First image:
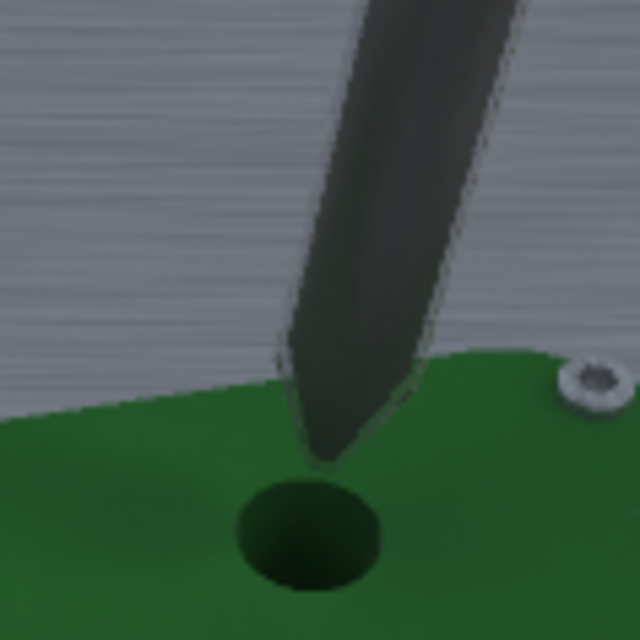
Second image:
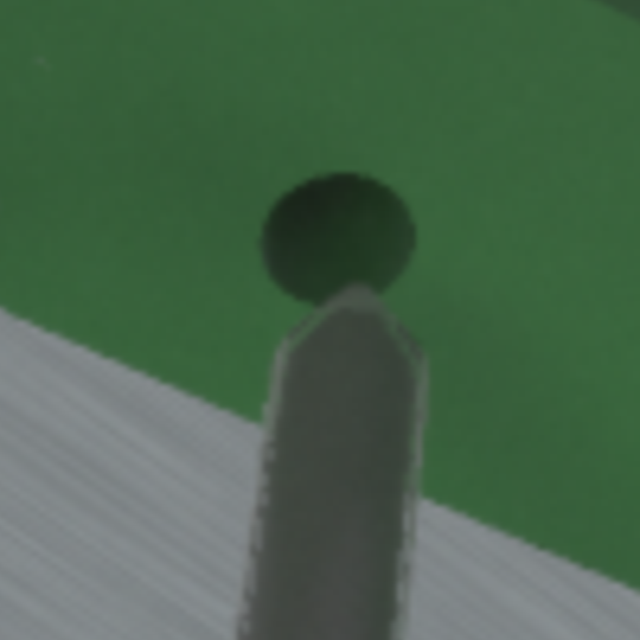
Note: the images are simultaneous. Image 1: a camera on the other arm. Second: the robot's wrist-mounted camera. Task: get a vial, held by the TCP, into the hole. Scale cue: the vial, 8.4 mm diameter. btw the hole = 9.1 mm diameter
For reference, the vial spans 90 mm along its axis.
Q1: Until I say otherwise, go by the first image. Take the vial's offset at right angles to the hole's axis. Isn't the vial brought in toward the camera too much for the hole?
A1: Yes

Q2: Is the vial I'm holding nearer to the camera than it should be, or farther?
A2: It's nearer than it should be.

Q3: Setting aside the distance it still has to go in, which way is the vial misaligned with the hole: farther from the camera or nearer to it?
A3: Nearer

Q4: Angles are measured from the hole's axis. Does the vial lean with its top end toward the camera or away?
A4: away

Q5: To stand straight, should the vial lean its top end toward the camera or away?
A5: toward

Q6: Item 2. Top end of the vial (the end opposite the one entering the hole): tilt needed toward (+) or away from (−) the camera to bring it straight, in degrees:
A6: 7°

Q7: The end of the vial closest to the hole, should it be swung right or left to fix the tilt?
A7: It should be swung right.
